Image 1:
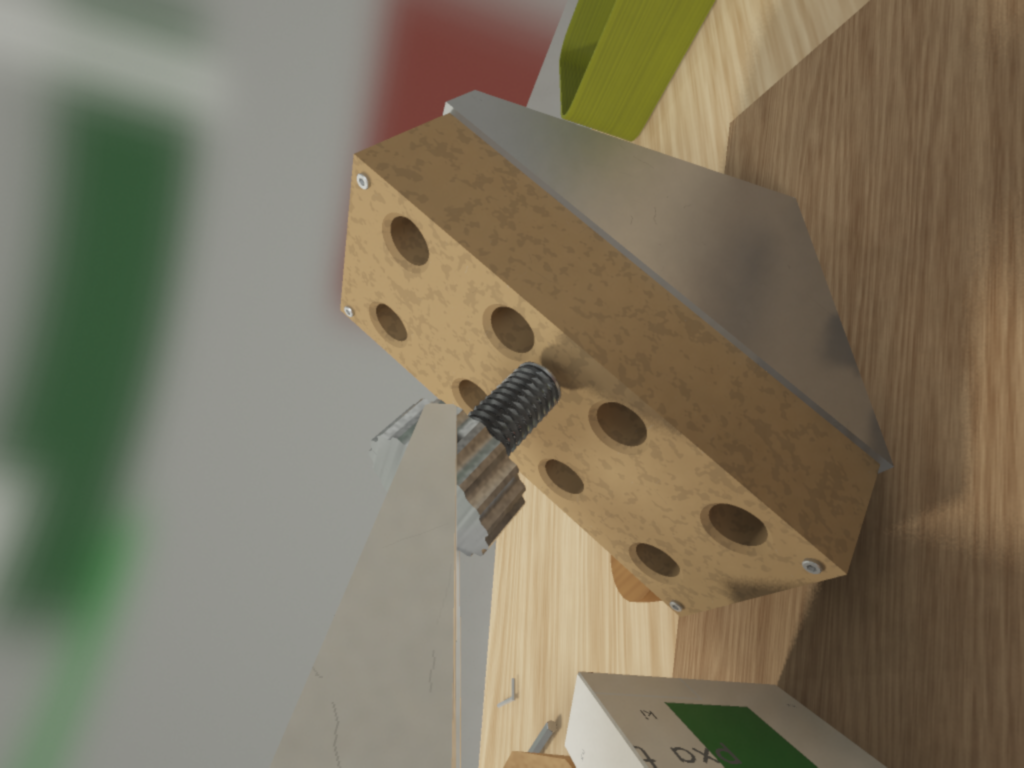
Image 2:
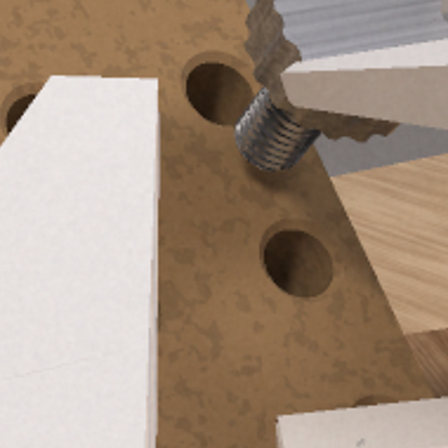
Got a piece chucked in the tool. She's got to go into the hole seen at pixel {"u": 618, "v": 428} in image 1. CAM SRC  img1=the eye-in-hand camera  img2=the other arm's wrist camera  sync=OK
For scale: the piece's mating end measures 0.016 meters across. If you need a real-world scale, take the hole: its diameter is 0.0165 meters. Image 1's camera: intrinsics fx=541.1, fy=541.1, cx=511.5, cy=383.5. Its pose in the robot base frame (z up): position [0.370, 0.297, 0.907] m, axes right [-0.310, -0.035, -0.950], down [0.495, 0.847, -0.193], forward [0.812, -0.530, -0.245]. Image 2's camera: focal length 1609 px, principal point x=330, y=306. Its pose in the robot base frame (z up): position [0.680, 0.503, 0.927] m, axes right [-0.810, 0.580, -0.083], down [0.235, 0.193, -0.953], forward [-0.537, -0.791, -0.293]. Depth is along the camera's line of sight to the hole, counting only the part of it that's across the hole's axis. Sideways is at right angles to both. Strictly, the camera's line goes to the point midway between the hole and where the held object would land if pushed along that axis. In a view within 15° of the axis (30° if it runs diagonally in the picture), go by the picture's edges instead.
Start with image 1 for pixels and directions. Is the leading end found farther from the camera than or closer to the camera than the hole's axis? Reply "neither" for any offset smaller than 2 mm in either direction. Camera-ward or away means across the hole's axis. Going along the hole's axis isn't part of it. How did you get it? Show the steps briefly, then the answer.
Image 1: leading end at x=539, y=382, hole at x=618, y=428
Image 2: leading end at x=266, y=142, hole at x=302, y=259
Let g be the gap along the axis, d the offset away from image 1's camera, and s the offset to the right in image 1
s ≈ -25.8 mm
In image 1 it looks 3.2 mm out along the axis: 0.78 g + 0.62 d + 0.06 s = 3.2
In image 2 it looks 13.2 mm out along the axis: 0.59 g - 0.72 d - 0.36 s = 13.2
Solving: g = 6.3 mm, d = -0.3 mm
So: neither
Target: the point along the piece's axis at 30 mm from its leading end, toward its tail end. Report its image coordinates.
x=475, y=448
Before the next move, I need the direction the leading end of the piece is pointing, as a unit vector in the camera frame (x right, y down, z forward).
[0.59, -0.57, 0.57]
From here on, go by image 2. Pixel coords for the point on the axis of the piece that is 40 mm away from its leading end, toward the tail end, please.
x=345, y=42
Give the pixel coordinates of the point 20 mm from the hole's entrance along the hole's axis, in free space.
x=341, y=217
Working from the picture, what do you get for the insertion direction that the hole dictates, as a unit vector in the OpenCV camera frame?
[-0.42, 0.41, 0.81]
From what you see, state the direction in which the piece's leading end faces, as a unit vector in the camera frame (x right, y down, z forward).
[-0.42, 0.41, 0.81]
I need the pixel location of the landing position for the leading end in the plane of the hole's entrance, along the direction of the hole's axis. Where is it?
x=255, y=156
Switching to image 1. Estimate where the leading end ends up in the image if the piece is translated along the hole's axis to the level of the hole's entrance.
x=552, y=370
